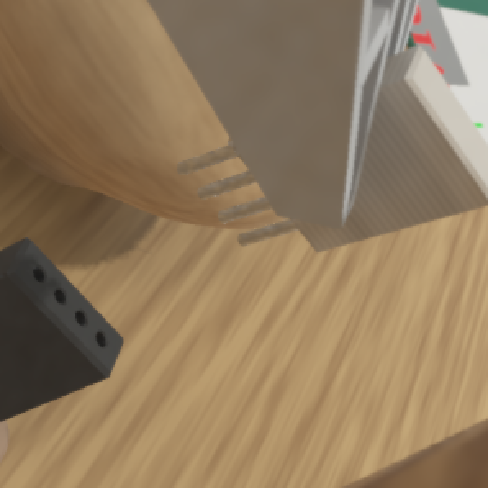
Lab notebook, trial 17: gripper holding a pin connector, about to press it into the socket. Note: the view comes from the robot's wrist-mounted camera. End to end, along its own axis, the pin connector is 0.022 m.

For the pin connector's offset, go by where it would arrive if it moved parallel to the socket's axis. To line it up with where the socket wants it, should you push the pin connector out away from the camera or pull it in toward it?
Pull in
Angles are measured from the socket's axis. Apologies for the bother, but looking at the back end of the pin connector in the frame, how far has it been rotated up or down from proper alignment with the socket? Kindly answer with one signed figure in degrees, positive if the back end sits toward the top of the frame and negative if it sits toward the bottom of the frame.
-5°
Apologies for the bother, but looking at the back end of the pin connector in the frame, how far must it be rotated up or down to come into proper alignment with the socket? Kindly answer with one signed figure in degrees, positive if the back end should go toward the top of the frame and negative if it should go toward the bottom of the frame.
+5°
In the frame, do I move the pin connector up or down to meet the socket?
down
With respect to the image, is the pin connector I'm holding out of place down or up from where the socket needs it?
up
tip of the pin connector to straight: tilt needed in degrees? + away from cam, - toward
-11°
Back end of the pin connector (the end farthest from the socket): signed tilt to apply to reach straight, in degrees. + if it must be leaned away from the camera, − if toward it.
11°
